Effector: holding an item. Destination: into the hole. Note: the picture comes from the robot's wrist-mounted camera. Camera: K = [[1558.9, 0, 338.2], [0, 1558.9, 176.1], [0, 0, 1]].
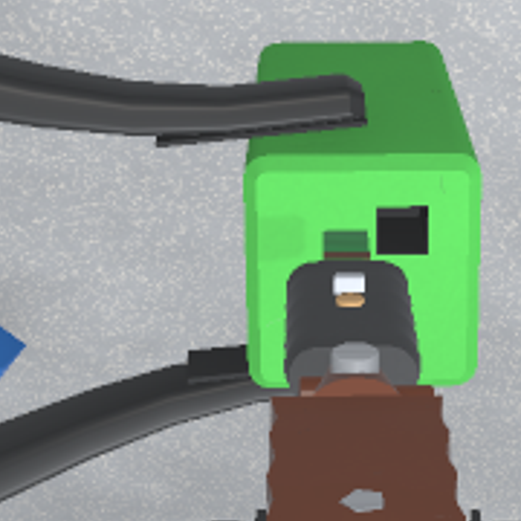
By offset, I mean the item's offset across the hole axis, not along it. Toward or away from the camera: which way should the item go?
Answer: Away from the camera
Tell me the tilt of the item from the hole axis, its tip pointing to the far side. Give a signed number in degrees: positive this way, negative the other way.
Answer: 1
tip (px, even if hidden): (344, 247)
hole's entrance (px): (402, 230)
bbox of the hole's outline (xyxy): [377, 206, 427, 254]
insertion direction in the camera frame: [-0.02, -0.31, 0.95]
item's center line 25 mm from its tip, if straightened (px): (349, 332)
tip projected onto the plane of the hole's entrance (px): (343, 230)
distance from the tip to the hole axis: 7.3 mm
